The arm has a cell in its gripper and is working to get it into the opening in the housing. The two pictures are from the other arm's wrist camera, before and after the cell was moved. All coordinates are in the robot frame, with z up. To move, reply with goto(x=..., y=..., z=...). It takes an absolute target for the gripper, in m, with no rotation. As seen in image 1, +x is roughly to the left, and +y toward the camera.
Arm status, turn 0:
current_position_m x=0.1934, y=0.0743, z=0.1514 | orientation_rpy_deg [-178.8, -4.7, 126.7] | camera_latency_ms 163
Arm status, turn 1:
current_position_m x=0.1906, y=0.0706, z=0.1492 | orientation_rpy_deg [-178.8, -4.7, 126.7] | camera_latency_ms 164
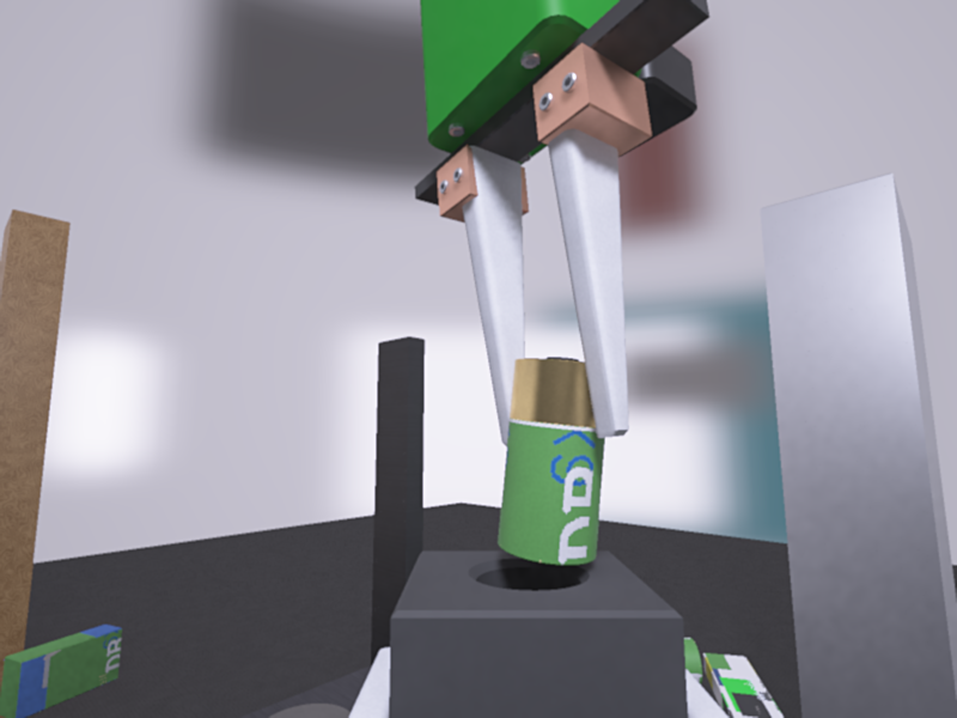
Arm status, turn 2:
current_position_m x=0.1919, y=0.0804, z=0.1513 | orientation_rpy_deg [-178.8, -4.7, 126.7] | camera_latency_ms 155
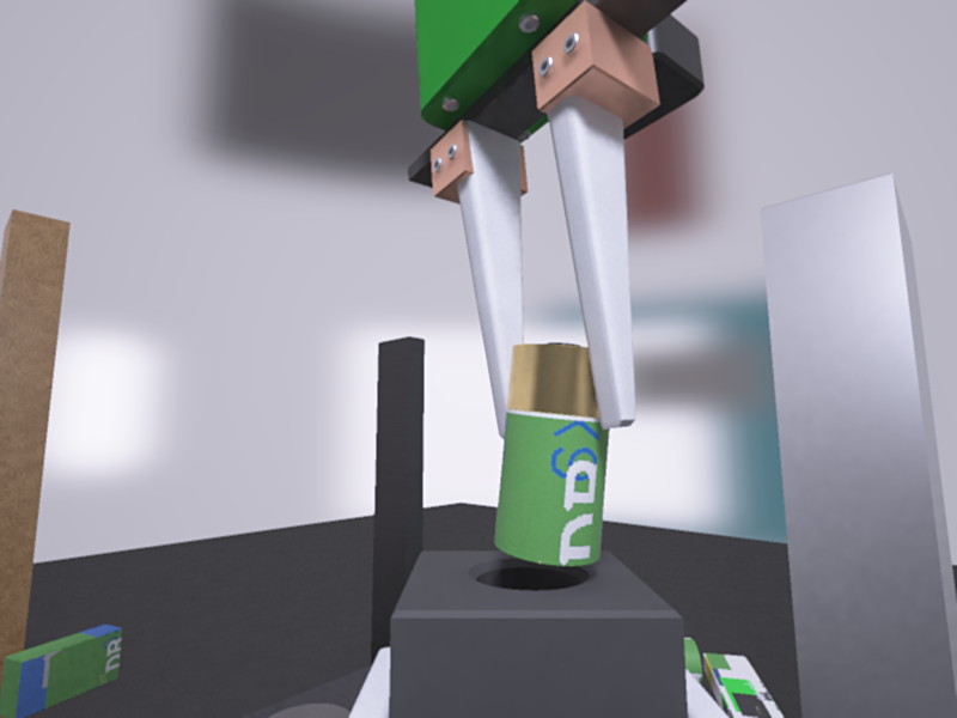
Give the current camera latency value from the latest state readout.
155 ms

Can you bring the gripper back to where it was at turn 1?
goto(x=0.1906, y=0.0706, z=0.1492)
